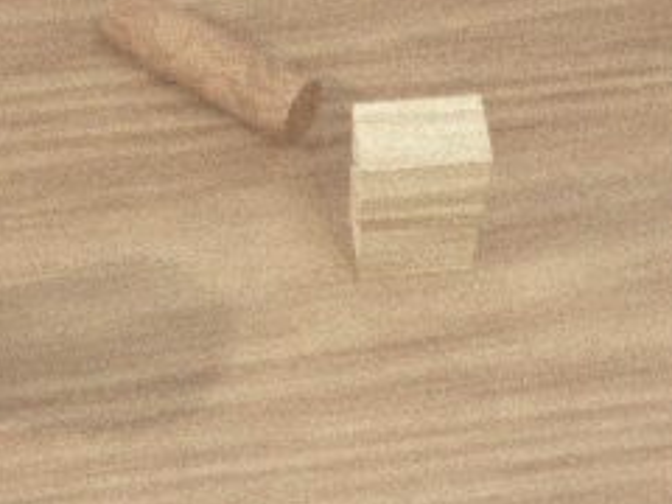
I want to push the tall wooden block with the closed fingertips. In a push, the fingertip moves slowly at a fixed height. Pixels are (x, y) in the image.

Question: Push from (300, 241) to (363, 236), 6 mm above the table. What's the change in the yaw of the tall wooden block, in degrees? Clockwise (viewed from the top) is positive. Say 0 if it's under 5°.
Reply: 0
